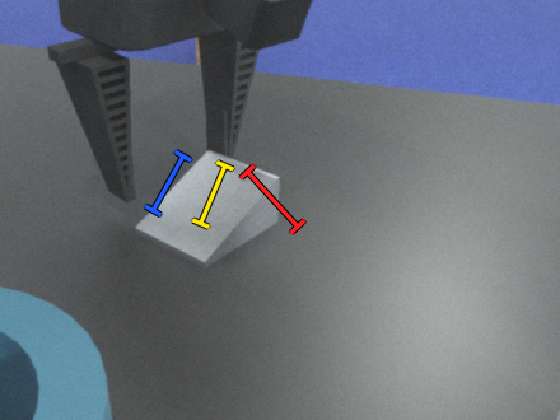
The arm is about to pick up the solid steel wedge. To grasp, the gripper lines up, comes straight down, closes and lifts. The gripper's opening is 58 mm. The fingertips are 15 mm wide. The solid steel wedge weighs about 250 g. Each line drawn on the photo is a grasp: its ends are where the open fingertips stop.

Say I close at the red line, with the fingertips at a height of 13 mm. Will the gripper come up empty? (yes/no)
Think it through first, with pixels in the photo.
Open fingertips: (247, 171) and (297, 226)
Way in: clear.
The fingers overlap it by 12 mm from their tips.
They meet a corner or a slope.
That's too steep for friction to hold.
Answer: yes
